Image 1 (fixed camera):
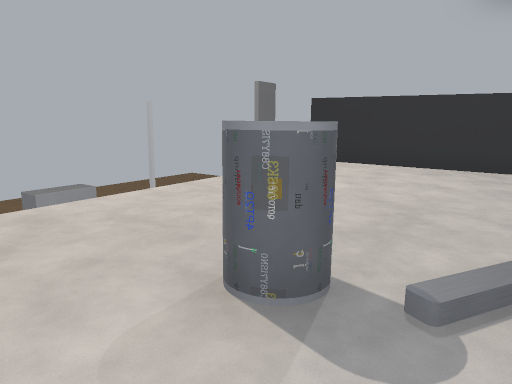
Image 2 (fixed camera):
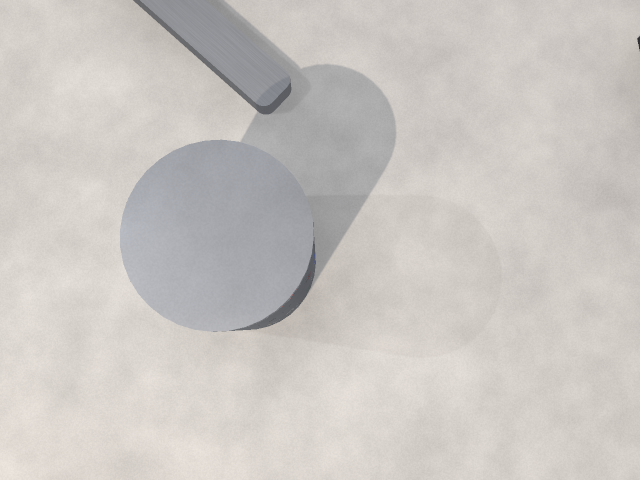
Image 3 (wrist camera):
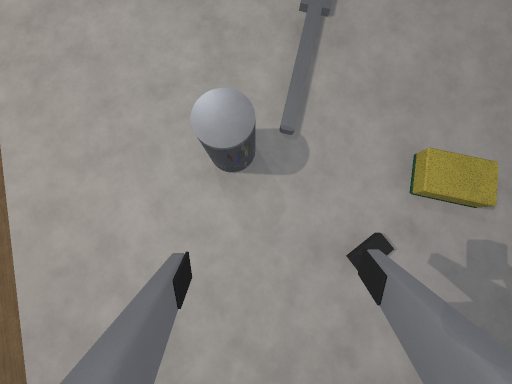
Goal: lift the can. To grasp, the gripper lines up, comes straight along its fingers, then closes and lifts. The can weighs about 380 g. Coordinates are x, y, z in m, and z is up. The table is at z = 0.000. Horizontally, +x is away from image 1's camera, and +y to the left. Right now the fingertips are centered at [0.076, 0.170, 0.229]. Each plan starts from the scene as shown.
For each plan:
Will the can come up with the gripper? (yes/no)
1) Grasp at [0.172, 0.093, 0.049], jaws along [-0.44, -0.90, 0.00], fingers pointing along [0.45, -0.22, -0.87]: no
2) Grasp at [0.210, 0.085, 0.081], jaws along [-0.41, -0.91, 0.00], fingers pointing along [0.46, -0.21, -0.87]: yes
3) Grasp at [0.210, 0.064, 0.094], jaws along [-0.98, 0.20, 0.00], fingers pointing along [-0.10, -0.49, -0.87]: no
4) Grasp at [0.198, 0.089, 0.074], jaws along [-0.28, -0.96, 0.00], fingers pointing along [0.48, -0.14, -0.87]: yes
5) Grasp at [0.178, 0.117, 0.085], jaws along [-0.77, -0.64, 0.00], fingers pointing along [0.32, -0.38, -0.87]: no
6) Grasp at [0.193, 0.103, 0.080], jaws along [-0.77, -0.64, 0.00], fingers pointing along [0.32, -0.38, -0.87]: yes
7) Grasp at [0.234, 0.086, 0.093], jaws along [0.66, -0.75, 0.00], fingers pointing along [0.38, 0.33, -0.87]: no
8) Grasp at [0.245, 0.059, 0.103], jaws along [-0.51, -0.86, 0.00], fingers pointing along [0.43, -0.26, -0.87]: no
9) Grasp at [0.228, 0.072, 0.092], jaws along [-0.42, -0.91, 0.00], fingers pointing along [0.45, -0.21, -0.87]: yes
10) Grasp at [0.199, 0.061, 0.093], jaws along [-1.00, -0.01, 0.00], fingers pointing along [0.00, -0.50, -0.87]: yes
